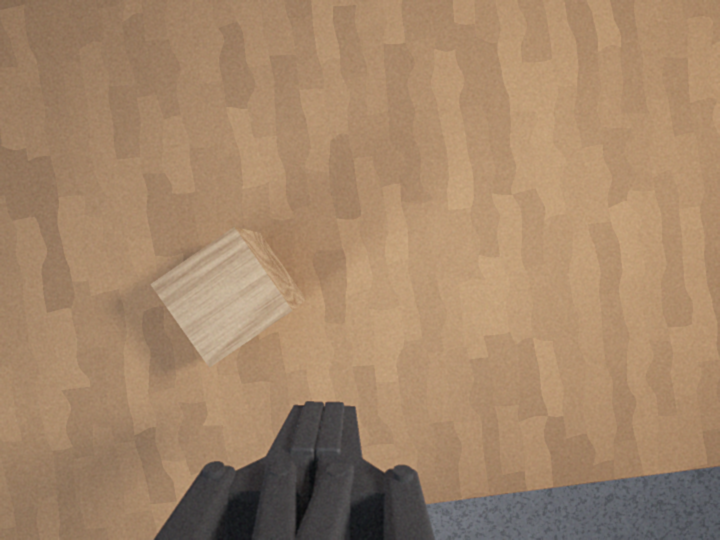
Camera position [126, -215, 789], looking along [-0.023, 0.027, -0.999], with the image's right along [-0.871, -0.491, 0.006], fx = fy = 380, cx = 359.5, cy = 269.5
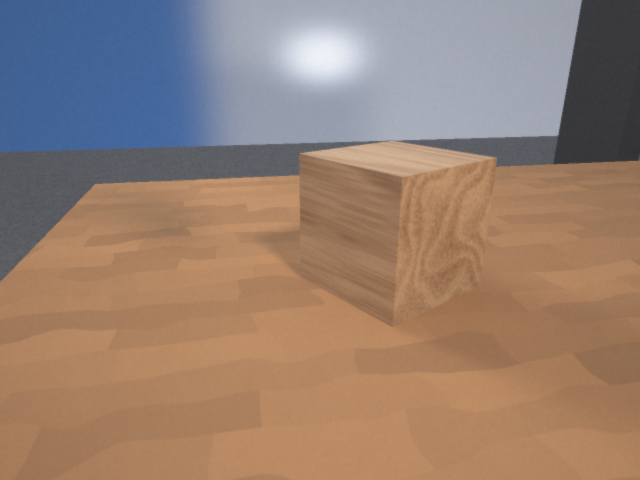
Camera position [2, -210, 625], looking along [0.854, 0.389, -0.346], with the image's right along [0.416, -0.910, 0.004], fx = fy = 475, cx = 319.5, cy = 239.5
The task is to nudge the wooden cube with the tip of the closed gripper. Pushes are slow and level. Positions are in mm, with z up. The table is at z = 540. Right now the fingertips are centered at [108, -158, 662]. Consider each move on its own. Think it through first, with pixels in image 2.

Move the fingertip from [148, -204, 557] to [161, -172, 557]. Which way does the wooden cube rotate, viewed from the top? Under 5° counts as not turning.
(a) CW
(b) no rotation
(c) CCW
Center of mass: [392, 221]
Path: [492, 291] to [406, 260]
Looking along the push, its line passes 10 mm left of the center of mass.
Pushing on the left turns it clockwise.
Answer: a

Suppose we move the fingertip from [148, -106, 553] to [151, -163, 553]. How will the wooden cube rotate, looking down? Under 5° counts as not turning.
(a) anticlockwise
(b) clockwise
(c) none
Center of mass: [392, 221]
Path: [234, 256] to [371, 278]
Looking along the push, its line passes 26 mm right of the center of mass.
Pushing on the right turns it counterclockwise.
Answer: a

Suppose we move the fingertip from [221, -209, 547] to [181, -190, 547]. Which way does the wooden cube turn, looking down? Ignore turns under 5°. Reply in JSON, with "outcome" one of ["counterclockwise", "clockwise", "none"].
Center of mass: [392, 221]
Path: [519, 249] to [460, 274]
Looking along the push, its line passes 23 mm left of the center of mass.
Pushing on the left turns it clockwise.
Answer: {"outcome": "clockwise"}
